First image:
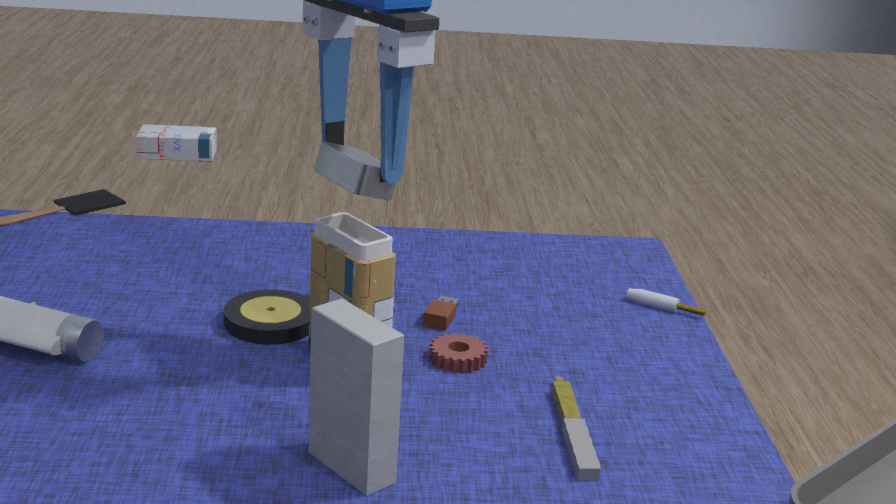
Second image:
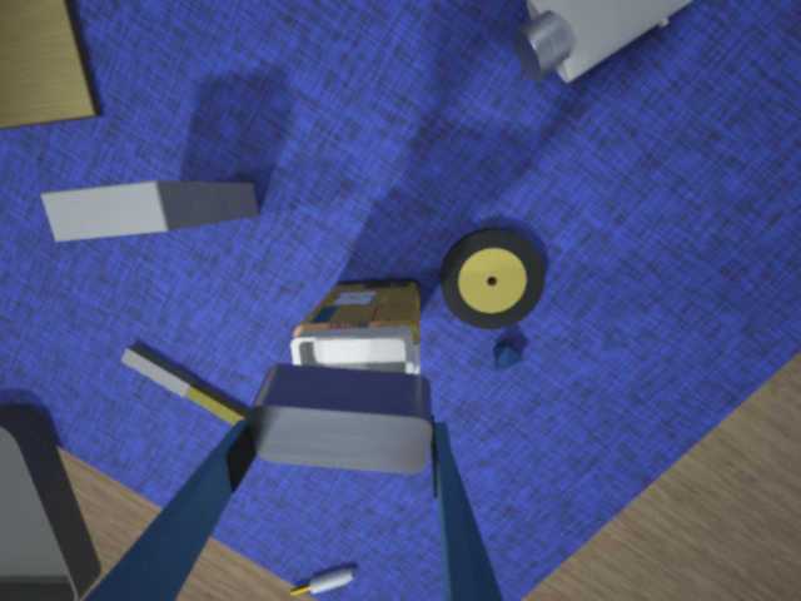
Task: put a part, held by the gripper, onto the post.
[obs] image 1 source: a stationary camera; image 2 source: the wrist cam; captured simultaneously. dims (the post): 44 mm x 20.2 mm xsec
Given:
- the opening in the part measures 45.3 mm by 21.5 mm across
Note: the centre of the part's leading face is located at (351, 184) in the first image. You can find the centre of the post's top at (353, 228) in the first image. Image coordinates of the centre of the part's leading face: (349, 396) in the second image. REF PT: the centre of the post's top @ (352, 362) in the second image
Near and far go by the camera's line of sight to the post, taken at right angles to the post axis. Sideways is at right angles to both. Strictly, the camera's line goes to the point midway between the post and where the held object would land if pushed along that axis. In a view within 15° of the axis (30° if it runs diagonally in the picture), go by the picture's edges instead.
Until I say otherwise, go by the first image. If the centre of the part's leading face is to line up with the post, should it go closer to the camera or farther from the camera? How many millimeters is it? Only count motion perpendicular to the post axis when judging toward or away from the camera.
3 mm closer
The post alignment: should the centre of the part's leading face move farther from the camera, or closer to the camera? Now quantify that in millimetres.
3 mm closer
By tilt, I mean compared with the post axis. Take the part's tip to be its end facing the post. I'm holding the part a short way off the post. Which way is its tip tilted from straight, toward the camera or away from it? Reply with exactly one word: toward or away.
toward
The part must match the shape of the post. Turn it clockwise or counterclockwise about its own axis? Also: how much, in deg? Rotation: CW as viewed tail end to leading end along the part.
8° counterclockwise
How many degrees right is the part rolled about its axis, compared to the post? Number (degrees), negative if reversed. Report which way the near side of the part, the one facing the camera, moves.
-8
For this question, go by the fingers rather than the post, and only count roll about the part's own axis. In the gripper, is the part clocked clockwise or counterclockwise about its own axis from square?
clockwise
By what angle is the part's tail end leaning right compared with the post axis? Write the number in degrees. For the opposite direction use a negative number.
14
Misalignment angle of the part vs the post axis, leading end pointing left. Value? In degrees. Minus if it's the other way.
14
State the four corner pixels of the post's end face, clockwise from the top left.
(313, 218), (344, 211), (394, 238), (362, 246)
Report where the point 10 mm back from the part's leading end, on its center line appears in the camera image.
(357, 166)
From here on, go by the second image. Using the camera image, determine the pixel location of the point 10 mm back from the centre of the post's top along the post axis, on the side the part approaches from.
(347, 375)
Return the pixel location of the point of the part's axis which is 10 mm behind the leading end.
(343, 424)
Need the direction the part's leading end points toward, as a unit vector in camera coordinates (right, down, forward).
[0.06, -0.53, 0.85]
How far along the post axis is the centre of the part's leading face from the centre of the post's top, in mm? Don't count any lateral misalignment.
23 mm
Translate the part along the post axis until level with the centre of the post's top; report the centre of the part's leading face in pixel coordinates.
(361, 363)
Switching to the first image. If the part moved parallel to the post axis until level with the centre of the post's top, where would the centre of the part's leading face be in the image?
(350, 226)
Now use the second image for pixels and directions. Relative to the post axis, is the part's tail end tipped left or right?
right
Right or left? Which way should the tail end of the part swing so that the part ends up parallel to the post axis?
left
